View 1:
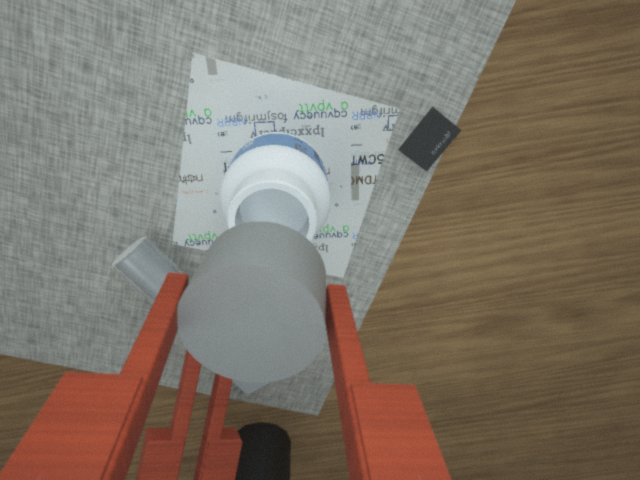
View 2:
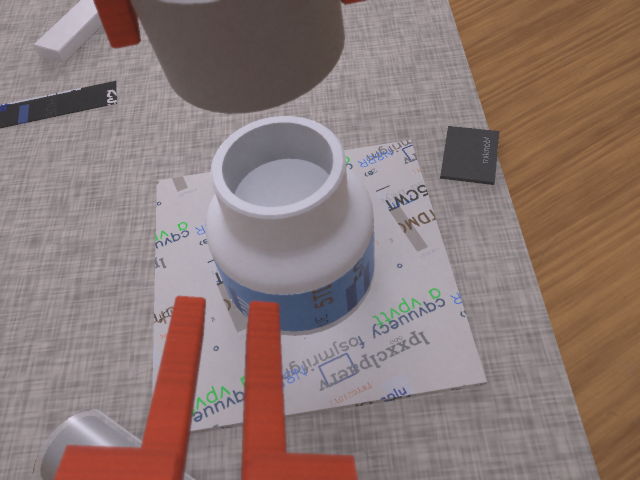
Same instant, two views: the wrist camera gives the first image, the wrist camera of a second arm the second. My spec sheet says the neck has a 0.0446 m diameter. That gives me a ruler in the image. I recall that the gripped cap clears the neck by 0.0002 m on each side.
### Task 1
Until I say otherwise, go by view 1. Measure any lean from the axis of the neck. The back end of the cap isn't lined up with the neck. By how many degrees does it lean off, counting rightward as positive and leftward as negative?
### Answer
-4°
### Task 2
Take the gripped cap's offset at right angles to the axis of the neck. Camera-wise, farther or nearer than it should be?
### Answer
Farther
